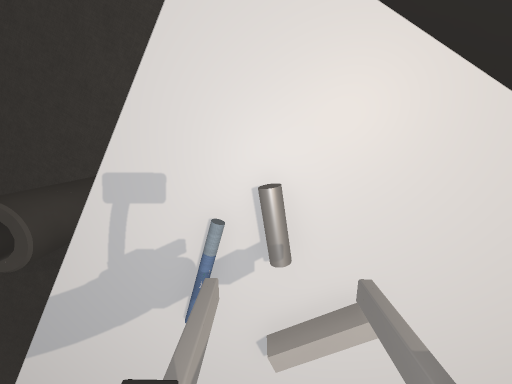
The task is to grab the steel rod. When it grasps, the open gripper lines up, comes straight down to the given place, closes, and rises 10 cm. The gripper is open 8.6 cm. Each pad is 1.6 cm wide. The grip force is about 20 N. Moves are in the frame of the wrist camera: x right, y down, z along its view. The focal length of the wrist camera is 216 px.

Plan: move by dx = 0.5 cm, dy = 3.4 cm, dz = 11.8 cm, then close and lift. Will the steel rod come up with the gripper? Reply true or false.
false

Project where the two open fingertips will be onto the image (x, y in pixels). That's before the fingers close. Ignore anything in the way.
[240, 272] and [313, 273]

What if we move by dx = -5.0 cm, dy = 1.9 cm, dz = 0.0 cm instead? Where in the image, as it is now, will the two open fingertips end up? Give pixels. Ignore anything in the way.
[138, 320] and [275, 321]

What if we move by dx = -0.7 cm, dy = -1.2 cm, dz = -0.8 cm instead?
[204, 275] and [351, 276]

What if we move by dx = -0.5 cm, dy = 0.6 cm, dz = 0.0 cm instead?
[210, 299] and [348, 300]

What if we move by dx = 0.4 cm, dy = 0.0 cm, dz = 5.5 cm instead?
[234, 261] and [332, 262]

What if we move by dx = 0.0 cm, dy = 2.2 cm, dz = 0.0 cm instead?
[218, 325] and [357, 326]

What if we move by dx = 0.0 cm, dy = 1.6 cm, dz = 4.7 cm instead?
[228, 283] and [330, 284]

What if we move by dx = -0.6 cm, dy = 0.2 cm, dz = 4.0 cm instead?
[219, 269] and [325, 270]

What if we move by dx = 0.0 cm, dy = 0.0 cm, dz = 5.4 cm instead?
[229, 261] and [328, 262]
